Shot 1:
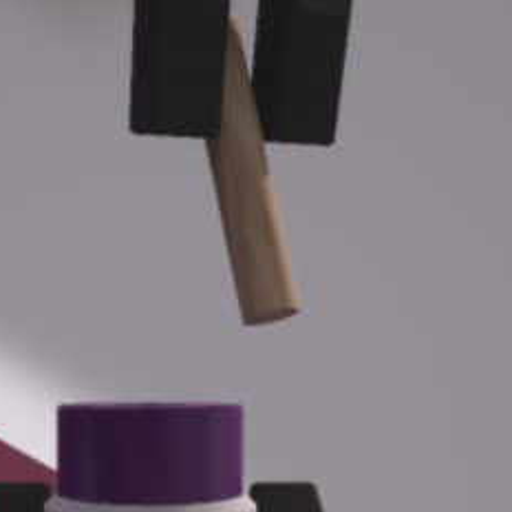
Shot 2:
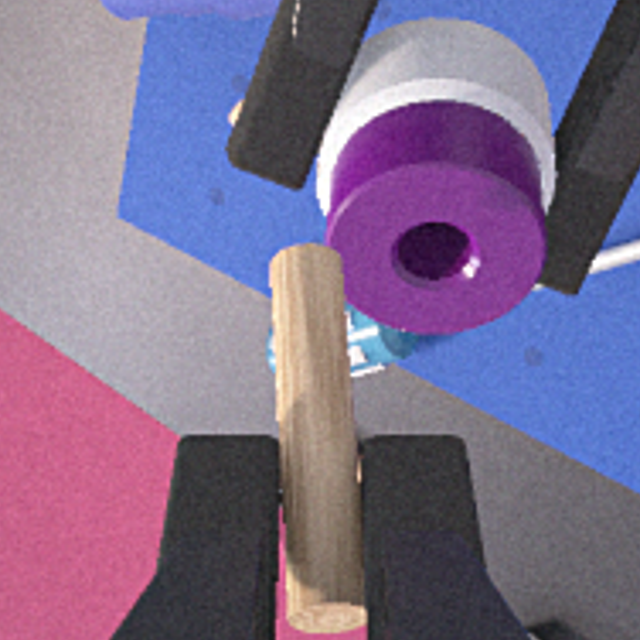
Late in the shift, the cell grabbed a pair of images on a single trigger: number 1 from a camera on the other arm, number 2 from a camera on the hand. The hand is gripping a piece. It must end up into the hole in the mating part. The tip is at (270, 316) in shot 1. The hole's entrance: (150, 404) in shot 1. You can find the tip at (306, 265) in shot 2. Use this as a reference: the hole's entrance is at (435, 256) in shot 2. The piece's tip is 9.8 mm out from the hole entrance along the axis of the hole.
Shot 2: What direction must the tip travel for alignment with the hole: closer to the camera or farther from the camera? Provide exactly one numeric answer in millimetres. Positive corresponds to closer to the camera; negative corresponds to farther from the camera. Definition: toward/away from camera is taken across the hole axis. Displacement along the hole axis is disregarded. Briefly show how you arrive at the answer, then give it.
Shot 2: tip at (306, 265), hole at (435, 256)
Shot 1: tip at (270, 316), hole at (150, 404)
Let g be the gap along the axis, d the offset away from shot 2's camera, and s the offset to the right in shot 2
s ≈ -12.0 mm
In shot 2 it looks 0.6 mm out along the axis: 0.65 g + 0.76 d + 0.05 s = 0.6
In shot 1 it looks 9.8 mm out along the axis: 1.0 g + 0.02 d - 0.01 s = 9.8
Solving: g = 9.8 mm, d = -6.8 mm
So: -6.8

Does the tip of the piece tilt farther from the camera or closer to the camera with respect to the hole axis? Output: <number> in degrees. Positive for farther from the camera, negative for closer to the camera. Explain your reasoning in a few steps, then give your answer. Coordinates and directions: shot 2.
Tip at (306, 265)
30 mm back along its center line: (327, 578)
If it were straight, that would be at (280, 531)
The difference has a component of 54.8 px farther from the camera
At about 7.82 px/mm, that's 54.8 / 7.82 = 7.0 mm
Its rear end leans asin(7.0 / 30) = 13° that way, so its tip points closer to the camera
So: -13

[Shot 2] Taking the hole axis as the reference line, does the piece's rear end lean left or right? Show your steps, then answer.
Tip at (306, 265)
30 mm back along its center line: (327, 578)
If it were straight, that would be at (280, 531)
The difference has a component of 45.5 px right
At about 13.01 px/mm, that's 45.5 / 13.01 = 3.5 mm
Its rear end leans asin(3.5 / 30) = 7° that way, so its tip points left
So: right

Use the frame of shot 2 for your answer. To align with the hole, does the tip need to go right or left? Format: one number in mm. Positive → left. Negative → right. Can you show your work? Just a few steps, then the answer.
Tip at (306, 265), hole at (435, 256)
Gap along the axis ≈ 9.8 mm
Pushed straight in, it lands at (313, 197)
Its miss has a component of 124.6 px left
Scale that way ≈ 10.38 px/mm
Offset = 124.6 / 10.38 = 12.0 mm
So: -12.0
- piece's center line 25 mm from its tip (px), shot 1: (225, 104)
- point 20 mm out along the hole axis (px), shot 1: (150, 225)
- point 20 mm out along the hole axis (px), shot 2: (435, 405)
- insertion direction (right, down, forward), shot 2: [0.06, -0.75, 0.66]
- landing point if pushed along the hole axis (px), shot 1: (269, 404)

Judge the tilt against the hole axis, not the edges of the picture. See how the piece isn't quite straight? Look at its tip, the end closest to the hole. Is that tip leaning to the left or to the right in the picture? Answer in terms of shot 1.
Right

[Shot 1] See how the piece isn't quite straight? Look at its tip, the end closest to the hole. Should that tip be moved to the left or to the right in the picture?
Left
